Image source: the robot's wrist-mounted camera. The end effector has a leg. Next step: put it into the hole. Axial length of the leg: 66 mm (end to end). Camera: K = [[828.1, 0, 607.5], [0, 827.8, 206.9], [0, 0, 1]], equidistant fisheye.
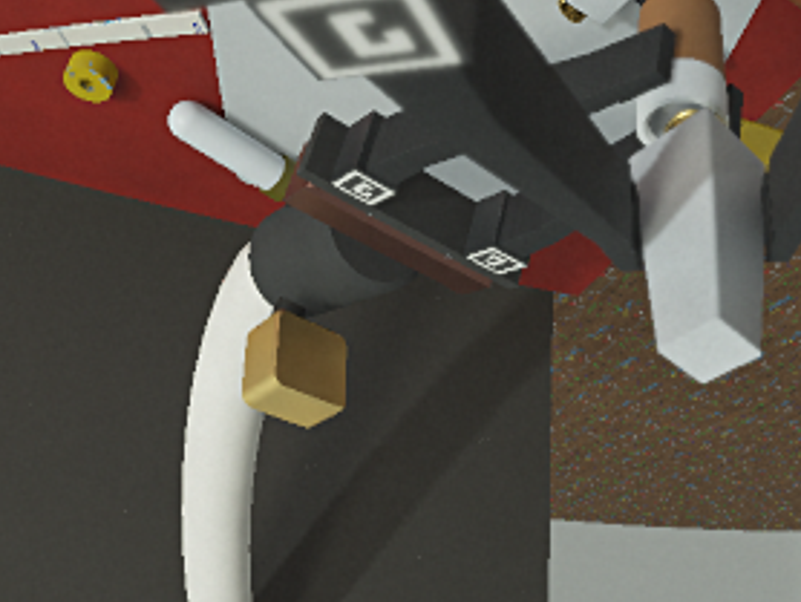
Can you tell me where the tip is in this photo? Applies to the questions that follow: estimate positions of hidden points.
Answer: (696,134)
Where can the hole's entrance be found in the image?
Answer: (682,128)
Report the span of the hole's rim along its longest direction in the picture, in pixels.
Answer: 68 px
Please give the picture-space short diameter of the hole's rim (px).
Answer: 44 px
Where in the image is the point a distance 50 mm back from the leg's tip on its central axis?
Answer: (706,287)
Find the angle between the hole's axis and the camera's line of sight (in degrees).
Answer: 49.4°
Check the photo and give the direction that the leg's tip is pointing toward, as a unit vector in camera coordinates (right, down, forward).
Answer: [0.04, -0.67, 0.74]
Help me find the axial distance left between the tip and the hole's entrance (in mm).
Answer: 2 mm
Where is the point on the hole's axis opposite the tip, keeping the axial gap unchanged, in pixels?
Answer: (682,134)
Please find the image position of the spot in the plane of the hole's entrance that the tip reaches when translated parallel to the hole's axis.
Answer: (695,127)
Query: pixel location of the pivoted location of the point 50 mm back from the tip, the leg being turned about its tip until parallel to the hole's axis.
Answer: (700,319)
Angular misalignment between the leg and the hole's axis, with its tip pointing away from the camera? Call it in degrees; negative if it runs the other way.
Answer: 13.0
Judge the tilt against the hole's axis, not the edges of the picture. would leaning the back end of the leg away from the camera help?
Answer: yes
